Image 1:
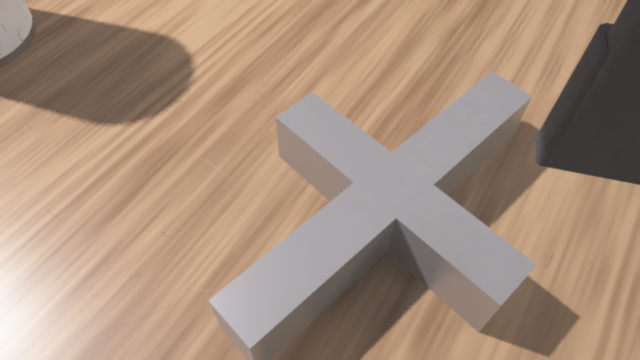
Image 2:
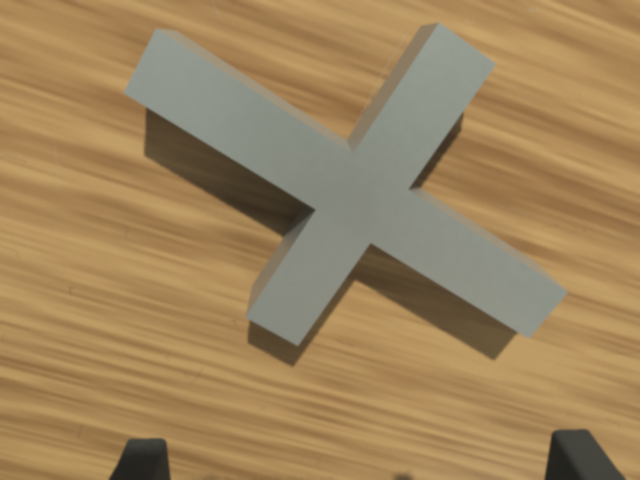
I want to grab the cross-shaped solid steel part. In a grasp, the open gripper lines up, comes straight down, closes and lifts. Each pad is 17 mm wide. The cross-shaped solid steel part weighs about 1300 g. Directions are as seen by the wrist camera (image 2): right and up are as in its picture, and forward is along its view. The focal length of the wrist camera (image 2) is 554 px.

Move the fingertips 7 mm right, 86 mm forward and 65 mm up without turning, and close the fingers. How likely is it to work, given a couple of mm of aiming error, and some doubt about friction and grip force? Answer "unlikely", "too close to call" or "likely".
likely

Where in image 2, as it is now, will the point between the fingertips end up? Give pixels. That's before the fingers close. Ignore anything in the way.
(361, 189)

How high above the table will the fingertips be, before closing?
16 mm

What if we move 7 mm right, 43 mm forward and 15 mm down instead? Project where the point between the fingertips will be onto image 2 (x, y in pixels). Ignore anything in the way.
(372, 462)

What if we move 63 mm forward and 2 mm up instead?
(345, 382)

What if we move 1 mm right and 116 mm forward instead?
(342, 353)

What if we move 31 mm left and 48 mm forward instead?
(238, 402)
